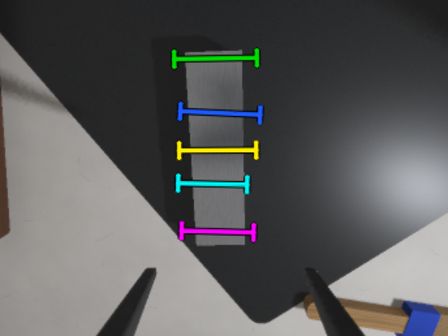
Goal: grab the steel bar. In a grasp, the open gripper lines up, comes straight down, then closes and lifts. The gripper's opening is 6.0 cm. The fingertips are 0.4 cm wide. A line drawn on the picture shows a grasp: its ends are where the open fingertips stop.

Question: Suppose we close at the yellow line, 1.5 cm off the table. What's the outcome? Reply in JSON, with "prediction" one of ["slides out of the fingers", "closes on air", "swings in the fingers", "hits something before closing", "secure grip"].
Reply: {"prediction": "secure grip"}
